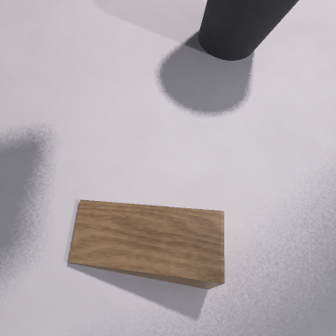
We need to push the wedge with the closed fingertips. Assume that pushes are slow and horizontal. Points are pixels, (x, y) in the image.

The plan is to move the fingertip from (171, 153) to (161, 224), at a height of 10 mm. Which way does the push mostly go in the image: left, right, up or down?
down

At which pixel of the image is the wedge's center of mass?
(161, 242)

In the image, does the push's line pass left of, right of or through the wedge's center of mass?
Through it

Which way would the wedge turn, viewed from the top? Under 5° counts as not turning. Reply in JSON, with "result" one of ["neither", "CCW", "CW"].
{"result": "neither"}
